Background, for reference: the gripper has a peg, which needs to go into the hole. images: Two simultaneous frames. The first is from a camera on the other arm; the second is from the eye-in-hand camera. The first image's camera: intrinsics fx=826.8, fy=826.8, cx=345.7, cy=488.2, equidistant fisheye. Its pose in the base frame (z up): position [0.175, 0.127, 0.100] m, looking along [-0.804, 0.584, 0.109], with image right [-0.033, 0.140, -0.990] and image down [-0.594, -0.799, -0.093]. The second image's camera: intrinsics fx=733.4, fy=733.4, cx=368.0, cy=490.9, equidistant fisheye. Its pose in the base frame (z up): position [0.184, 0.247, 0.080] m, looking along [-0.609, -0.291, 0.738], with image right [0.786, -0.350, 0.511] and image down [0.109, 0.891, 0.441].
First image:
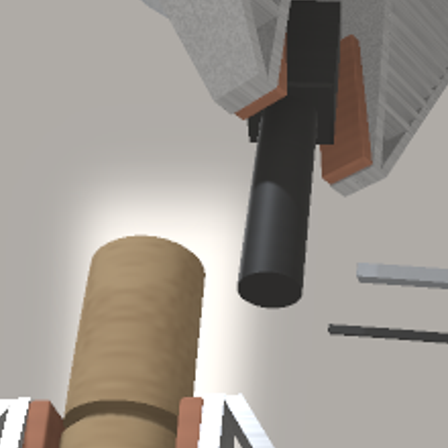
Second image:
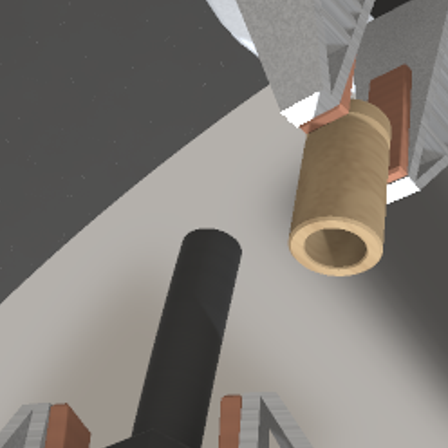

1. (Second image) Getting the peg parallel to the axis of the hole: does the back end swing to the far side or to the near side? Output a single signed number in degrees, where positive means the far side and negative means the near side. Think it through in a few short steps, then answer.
If it were straight, the peg would be seen about 53° from end-on
It's seen about 50° from end-on
Its back end leans 53 - 50 = 3° to the near side, so its tip points to the far side
Final answer: 3

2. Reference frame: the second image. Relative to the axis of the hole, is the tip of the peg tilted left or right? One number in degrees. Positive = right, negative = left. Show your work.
Tip at (211,248)
20 mm back along its center line: (179,380)
If it were straight, that would be at (183,384)
The difference has a component of 3.7 px left
At about 8.57 px/mm, that's 3.7 / 8.57 = 0.4 mm
Its back end leans asin(0.4 / 20) = 1° that way, so its tip points right
Final answer: 1

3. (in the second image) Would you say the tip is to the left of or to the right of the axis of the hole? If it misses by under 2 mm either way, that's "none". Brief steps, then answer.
Tip at (211,248), hole at (335,249)
Gap along the axis ≈ 3.7 mm
Pushed straight in, it lands at (216,227)
Its miss has a component of 120.6 px left
Scale that way ≈ 7.56 px/mm
Offset = 120.6 / 7.56 = 16.0 mm
Final answer: Left

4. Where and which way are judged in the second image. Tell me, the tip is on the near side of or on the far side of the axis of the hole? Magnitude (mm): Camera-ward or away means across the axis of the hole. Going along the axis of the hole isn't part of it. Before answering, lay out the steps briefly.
The second image: tip at (211,248), hole at (335,249)
The first image: tip at (269,290), hole at (148,269)
Let g be the gap along the axis, d the offset away from the second image's camera, and s the offset to the right in the second image
s ≈ -15.9 mm
In the second image it looks 1.3 mm out along the axis: 0.78 g + 0.62 d + 0.06 s = 1.3
In the first image it looks -0.5 mm out along the axis: 0.81 g - 0.52 d + 0.25 s = -0.5
Solving: g = 3.7 mm, d = -1.0 mm
Final answer: 1.0 mm to the near side
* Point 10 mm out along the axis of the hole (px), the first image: (159,200)
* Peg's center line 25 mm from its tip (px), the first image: (286,141)
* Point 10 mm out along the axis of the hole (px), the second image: (328,310)
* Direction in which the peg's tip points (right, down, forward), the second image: [0.08, -0.92, 0.39]
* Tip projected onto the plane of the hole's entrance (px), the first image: (268,316)
